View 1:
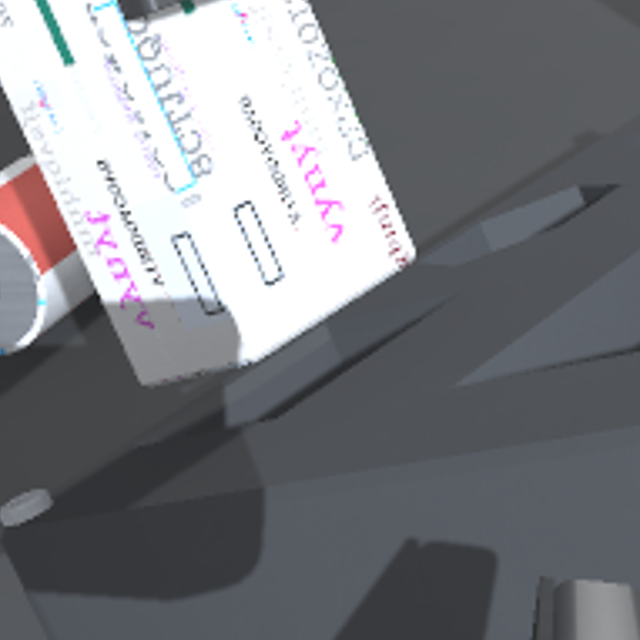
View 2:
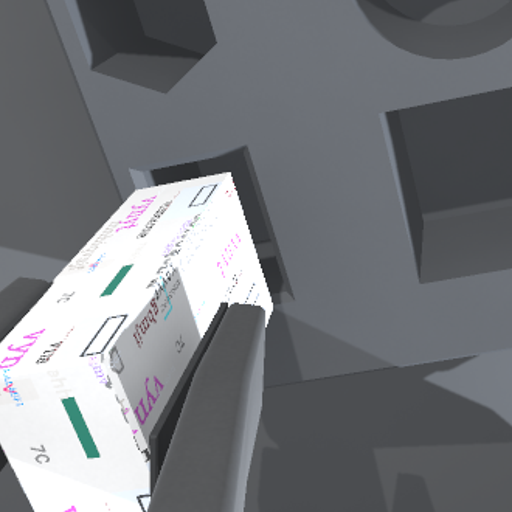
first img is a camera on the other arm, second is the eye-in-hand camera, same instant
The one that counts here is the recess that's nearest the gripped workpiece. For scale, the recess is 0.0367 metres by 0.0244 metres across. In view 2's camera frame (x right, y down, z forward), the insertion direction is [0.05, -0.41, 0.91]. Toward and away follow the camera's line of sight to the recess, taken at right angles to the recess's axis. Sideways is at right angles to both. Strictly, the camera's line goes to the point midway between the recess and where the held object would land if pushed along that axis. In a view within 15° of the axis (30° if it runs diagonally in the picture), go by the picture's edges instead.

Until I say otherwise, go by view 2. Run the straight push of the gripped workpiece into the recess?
Yes. It's lined up and straight, so slide it straight in.

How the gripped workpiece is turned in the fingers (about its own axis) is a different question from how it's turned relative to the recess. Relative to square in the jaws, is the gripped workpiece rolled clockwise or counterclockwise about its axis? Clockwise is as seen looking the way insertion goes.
counterclockwise
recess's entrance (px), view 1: (302, 366)
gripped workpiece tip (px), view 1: (283, 323)
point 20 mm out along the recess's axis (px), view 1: (241, 230)
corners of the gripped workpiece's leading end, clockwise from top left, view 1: (152, 386), (309, 289), (410, 262), (254, 363)
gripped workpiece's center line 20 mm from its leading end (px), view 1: (222, 185)
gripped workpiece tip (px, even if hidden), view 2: (207, 248)
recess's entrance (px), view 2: (214, 236)
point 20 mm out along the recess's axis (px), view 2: (190, 276)
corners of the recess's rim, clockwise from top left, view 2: (139, 174), (241, 154), (285, 295), (190, 311)
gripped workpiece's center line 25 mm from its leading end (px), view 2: (174, 303)
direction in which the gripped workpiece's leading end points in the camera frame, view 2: [0.05, -0.41, 0.91]
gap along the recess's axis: 6.4 mm
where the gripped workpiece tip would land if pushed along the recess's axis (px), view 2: (214, 236)
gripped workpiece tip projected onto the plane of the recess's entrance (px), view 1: (302, 366)
